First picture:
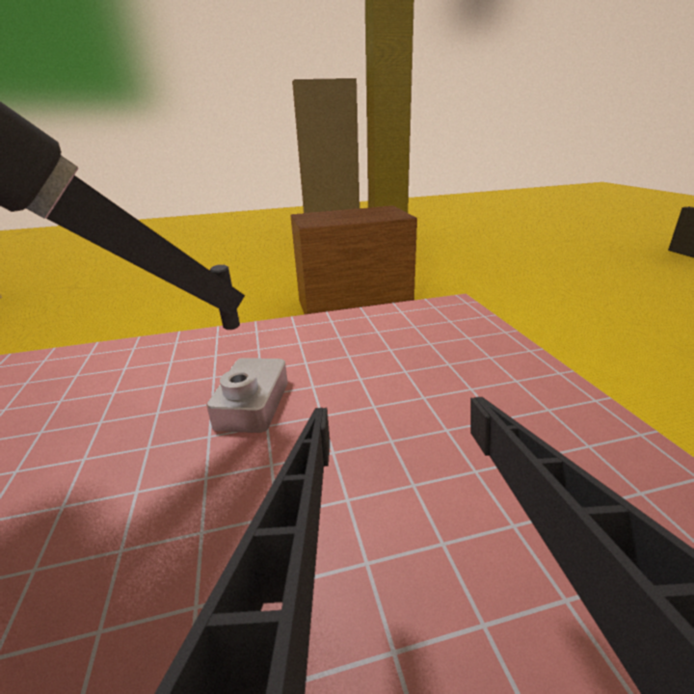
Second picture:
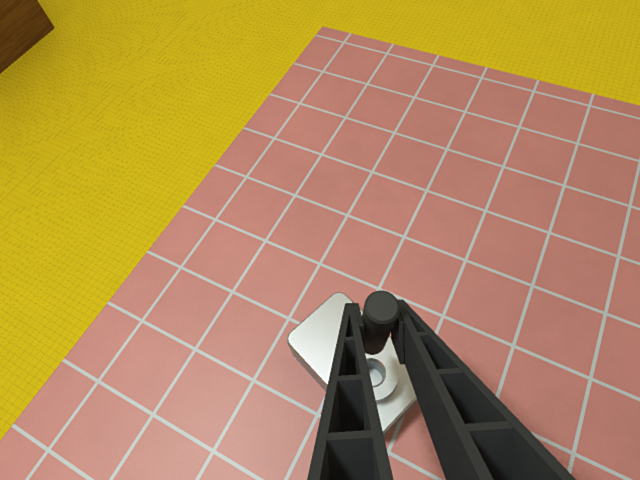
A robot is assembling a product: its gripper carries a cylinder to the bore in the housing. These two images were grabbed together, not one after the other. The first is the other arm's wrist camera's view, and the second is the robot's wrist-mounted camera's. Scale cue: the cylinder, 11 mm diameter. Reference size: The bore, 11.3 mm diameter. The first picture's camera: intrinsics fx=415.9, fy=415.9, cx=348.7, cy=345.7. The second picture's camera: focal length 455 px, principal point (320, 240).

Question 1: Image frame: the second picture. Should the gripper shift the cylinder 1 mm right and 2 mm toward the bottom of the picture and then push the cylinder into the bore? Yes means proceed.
No. Tilt the cylinder's back end 4° left and 3° toward the top of the picture, pivoting on its tip. Then make that move, and slide it straight in.

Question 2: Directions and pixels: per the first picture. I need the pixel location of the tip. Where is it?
(231, 326)

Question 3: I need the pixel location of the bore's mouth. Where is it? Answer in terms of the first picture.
(238, 377)

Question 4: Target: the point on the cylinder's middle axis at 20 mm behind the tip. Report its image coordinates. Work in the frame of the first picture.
(225, 298)

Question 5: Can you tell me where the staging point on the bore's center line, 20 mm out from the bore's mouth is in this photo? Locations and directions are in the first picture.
(233, 351)

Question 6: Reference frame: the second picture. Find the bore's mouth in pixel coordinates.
(371, 372)

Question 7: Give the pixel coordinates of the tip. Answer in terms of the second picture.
(371, 341)

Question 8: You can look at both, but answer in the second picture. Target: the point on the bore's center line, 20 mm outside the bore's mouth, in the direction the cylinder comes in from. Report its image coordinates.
(372, 360)

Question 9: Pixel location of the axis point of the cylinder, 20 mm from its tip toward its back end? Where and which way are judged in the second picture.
(376, 325)

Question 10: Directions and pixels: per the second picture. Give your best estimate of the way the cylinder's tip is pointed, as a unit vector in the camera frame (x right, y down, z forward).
[0.02, 0.47, 0.88]

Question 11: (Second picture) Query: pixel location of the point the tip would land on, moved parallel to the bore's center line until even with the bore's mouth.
(369, 367)

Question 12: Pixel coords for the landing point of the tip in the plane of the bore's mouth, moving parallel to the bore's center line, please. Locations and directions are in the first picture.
(241, 375)
